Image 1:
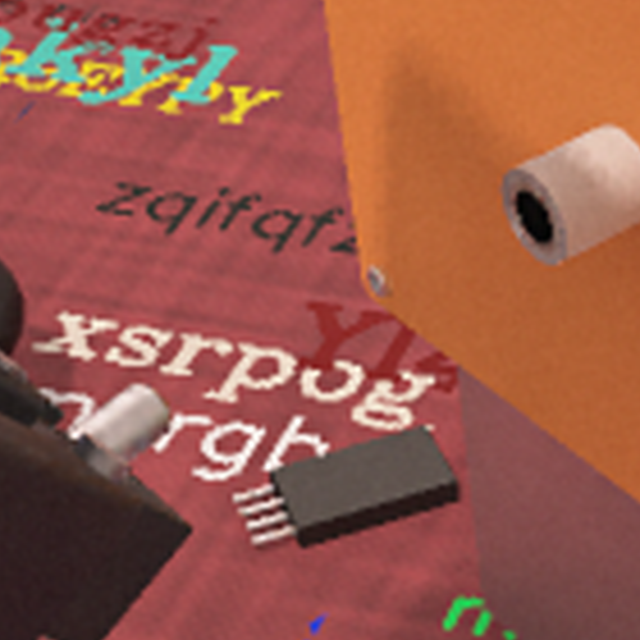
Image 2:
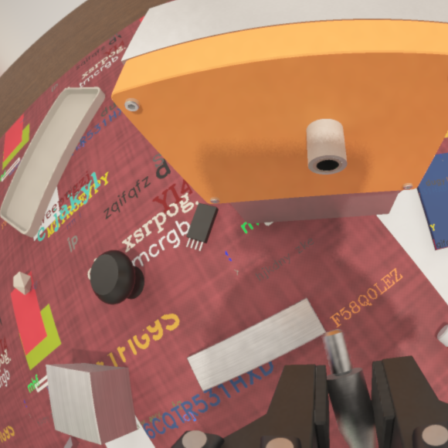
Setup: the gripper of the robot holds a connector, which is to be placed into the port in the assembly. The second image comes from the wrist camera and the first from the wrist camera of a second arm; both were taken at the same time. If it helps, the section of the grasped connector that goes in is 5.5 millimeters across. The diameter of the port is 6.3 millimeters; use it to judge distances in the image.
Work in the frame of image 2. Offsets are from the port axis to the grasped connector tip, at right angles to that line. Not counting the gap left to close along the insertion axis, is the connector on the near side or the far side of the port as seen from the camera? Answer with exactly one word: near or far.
far
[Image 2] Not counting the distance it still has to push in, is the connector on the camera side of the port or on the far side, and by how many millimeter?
On the far side, 1.5 mm.
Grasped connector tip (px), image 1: (157, 404)
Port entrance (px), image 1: (534, 217)
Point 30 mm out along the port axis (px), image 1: (287, 340)
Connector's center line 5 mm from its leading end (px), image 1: (116, 433)
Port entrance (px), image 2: (327, 165)
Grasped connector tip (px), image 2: (331, 330)
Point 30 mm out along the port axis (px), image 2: (335, 275)
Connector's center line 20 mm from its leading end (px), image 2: (352, 406)
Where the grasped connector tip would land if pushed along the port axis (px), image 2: (321, 168)
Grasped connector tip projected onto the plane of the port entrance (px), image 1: (524, 221)
